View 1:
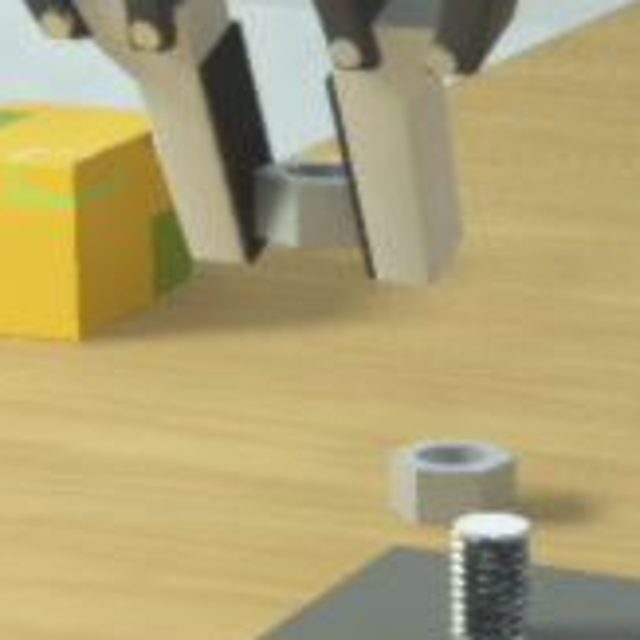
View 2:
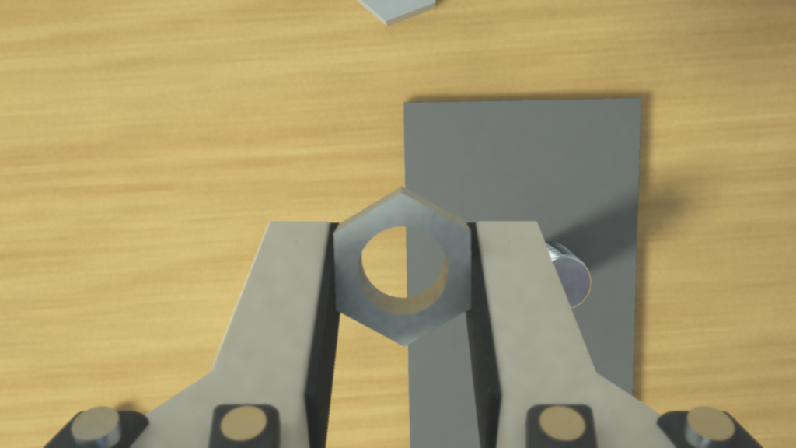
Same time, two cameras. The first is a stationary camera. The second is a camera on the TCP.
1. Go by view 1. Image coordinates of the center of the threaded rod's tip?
[492, 524]
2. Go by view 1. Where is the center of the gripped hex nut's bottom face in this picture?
[327, 235]
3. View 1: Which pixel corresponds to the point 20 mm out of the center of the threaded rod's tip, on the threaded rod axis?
[493, 396]
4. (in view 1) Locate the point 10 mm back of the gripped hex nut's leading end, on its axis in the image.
[327, 171]
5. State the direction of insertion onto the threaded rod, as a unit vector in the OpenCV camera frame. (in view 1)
[-0.03, 0.93, 0.36]
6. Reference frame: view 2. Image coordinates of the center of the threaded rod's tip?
[564, 283]
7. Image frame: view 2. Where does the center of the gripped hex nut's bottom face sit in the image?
[402, 257]
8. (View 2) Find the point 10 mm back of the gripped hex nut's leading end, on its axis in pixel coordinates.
[402, 270]
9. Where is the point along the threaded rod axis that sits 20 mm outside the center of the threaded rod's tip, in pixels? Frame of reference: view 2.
[588, 308]
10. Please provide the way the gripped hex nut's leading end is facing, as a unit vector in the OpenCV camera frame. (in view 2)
[0.00, -0.15, 0.99]
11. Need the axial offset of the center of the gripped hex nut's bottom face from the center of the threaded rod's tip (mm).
38.4 mm
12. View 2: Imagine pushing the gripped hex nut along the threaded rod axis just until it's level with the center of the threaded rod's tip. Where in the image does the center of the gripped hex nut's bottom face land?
[402, 222]
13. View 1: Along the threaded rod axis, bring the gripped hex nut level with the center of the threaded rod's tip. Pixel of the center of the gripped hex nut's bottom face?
[329, 474]
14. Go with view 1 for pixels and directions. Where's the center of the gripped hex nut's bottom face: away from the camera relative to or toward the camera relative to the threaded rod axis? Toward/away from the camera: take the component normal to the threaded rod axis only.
away
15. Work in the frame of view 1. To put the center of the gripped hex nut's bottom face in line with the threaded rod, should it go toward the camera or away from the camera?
toward
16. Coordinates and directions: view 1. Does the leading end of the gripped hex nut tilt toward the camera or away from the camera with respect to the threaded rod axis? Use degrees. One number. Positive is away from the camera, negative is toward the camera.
0
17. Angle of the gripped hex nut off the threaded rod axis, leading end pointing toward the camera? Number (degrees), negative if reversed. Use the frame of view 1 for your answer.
0
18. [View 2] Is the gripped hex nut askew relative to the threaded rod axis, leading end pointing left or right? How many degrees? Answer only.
0 deg
